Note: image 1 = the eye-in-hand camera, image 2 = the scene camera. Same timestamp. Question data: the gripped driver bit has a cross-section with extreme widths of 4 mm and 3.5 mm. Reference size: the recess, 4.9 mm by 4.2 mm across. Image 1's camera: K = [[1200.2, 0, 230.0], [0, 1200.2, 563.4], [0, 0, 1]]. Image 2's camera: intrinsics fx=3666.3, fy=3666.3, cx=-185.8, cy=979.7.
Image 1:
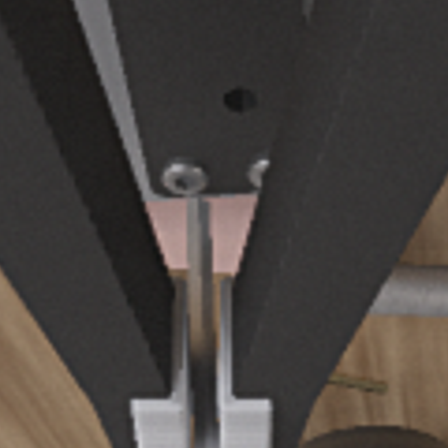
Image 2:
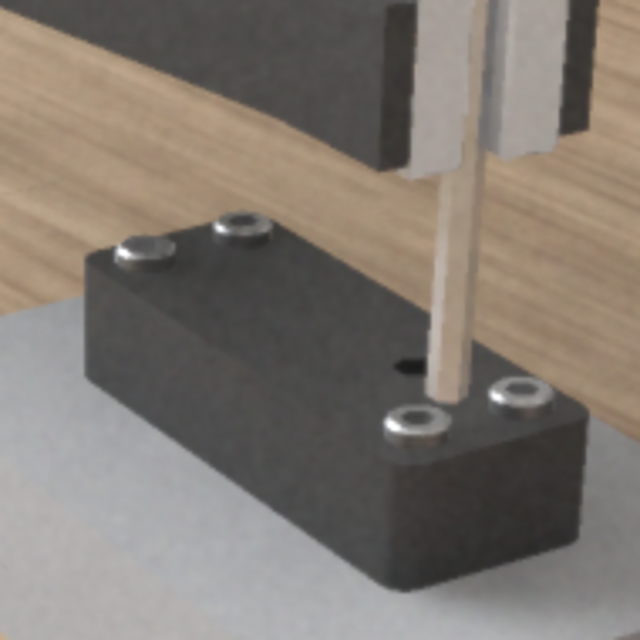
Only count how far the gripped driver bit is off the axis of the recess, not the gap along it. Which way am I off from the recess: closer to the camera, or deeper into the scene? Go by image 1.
Deeper into the scene.
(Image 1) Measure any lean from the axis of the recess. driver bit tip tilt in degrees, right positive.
-2
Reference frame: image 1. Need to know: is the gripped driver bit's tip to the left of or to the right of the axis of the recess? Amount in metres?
0.0057 m left
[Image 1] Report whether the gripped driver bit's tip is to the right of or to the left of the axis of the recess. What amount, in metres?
0.0057 m left
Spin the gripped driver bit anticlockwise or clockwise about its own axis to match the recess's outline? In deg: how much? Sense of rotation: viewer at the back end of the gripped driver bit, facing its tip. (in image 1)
Hard to tell from this view: somewhere between 4° clockwise and 28° anticlockwise. I'd look again from closer, or from another side.
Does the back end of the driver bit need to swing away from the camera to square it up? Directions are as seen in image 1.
Yes
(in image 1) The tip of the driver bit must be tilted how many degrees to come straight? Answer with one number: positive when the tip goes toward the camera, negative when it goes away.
+2°
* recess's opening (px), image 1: [240, 100]
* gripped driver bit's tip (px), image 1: [198, 205]
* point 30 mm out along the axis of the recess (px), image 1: [241, 294]
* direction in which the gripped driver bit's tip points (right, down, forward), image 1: [-0.04, -0.91, 0.41]
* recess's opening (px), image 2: [416, 366]
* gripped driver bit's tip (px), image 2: [446, 397]
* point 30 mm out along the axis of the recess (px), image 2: [432, 78]
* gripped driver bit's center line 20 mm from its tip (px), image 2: [461, 195]
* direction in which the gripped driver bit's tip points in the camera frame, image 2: [0.02, 0.86, 0.51]
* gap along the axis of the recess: 0.0044 m
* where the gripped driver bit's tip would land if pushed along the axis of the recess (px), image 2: [444, 439]
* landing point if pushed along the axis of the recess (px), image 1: [198, 180]
